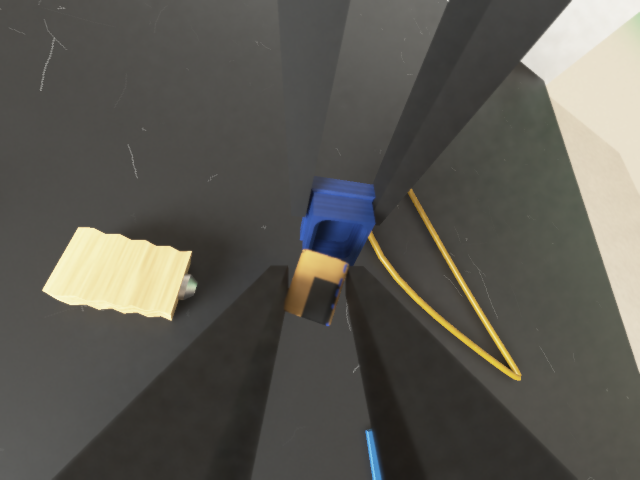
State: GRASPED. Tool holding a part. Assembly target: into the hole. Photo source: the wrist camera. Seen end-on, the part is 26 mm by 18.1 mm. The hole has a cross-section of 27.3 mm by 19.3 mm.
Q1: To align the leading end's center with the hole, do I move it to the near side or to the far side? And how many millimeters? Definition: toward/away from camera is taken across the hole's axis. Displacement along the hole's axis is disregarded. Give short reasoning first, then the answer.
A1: Leading end at (326, 261), hole at (335, 244)
Gap along the axis ≈ 14.3 mm
Pushed straight in, it lands at (326, 234)
Its miss has a component of 10.5 px to the near side
Scale that way ≈ 1.38 px/mm
Offset = 10.5 / 1.38 = 7.6 mm
Final answer: 7.6 mm to the far side
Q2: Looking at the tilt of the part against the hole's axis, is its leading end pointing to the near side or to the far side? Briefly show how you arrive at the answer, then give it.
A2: If it were straight, the part would be seen about 56° from end-on
It's seen about 81° from end-on
Its rear end leans 81 - 56 = 25° to the far side, so its leading end points to the near side
Final answer: near side
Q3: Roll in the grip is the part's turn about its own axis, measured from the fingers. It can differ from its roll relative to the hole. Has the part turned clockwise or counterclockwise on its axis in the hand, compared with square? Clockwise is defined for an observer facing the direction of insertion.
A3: counterclockwise
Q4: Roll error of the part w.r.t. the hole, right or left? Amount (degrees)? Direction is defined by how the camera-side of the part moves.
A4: 10 degrees left
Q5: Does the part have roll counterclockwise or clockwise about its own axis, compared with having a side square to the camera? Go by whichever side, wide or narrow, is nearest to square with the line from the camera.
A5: counterclockwise
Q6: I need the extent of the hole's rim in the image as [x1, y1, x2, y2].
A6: [309, 222, 364, 262]
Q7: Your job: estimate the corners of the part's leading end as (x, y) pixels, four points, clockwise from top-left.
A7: (303, 247), (348, 262), (346, 271), (309, 260)
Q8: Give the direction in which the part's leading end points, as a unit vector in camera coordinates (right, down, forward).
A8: [0.32, -0.92, 0.22]
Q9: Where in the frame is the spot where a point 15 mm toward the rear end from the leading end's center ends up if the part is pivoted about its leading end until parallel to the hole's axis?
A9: (327, 294)
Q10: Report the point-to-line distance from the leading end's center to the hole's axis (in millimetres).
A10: 8.6
